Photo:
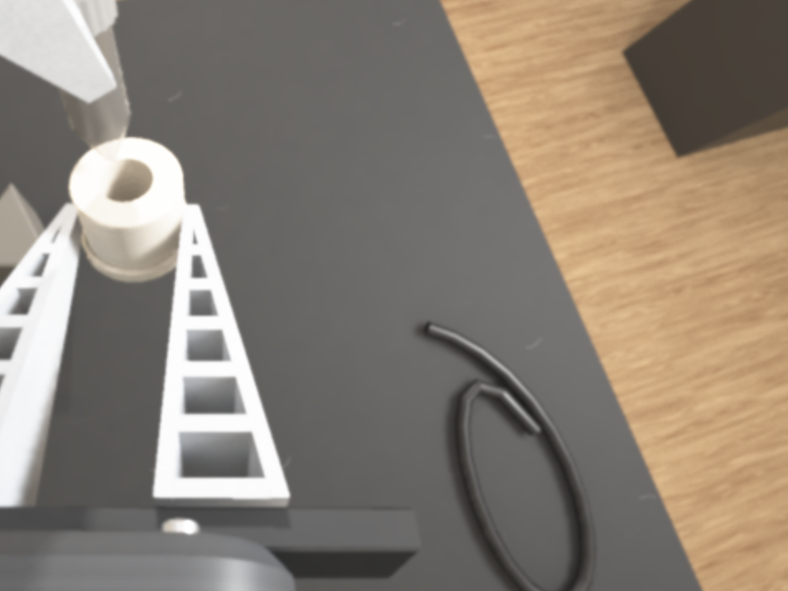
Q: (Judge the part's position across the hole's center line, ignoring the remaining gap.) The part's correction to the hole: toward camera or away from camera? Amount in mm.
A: Toward camera, 3.3 mm.
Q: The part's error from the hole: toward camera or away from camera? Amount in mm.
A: Away from camera, 3.3 mm.
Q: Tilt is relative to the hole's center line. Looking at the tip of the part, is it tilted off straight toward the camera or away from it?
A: Toward
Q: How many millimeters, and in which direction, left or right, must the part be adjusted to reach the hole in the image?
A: 2.1 mm, right
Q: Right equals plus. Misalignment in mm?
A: -2.1 mm
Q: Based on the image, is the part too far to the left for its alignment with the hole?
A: Yes
